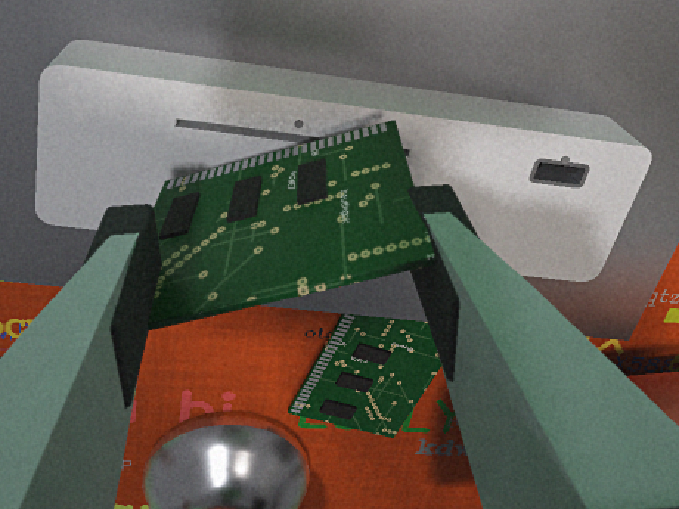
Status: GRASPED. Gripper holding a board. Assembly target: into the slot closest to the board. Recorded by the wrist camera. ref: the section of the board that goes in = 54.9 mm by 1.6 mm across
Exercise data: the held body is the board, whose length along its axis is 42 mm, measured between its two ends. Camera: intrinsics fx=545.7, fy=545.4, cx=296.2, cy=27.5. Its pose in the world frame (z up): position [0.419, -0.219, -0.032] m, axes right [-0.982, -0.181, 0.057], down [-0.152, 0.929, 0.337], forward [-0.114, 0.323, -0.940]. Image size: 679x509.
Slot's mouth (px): x=295, y=138
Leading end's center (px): x=278, y=153
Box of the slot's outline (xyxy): [177, 119, 408, 157]
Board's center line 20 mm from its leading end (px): x=271, y=209
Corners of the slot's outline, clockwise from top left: x=178, y=119, x=408, y=150, x=406, y=157, x=177, y=127
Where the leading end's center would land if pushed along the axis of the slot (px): x=277, y=145
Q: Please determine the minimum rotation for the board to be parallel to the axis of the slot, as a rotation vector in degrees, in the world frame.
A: [0, -5, 0]
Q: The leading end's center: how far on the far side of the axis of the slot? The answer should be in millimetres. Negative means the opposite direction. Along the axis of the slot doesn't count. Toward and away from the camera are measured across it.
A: 1.3
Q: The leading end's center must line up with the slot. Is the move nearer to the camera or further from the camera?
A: Nearer
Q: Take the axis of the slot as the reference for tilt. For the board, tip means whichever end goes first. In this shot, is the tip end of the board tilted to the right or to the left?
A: It's tilted to the right.
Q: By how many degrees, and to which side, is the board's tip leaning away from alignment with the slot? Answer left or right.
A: 5 degrees, right
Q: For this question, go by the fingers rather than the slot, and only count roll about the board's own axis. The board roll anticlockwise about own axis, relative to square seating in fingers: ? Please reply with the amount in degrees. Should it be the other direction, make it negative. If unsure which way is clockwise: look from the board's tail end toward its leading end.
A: 16
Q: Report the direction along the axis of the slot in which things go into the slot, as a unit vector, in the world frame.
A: [0.00, 0.00, -1.00]
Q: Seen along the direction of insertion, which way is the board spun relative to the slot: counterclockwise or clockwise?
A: It's spun counterclockwise.
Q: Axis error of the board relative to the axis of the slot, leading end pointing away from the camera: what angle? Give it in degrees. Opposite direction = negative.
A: 1
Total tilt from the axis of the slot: 5°
